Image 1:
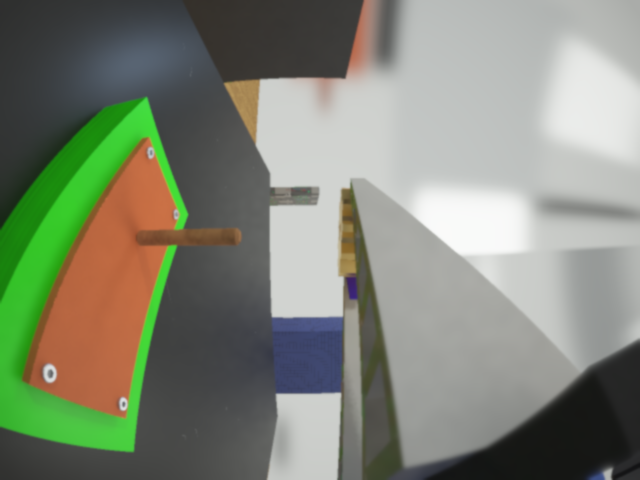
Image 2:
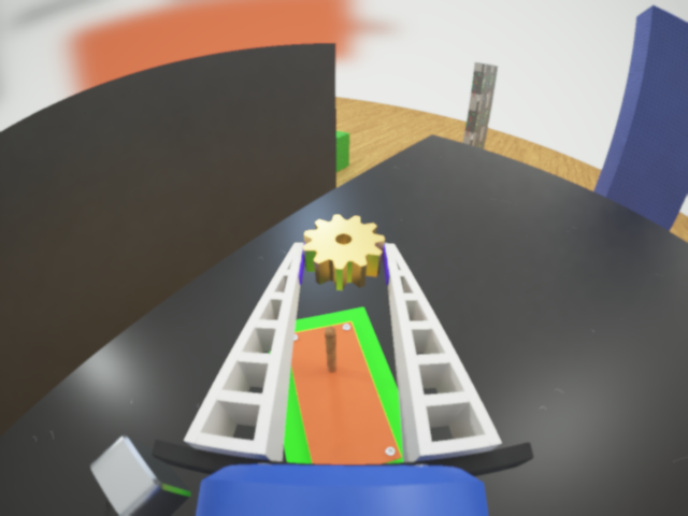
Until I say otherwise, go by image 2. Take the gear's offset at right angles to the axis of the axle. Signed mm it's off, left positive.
-7.7 mm

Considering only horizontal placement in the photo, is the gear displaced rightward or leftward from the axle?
It's displaced rightward.

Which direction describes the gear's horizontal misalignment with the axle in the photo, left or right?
Right

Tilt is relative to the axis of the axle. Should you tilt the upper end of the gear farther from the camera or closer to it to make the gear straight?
farther

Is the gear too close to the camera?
No.
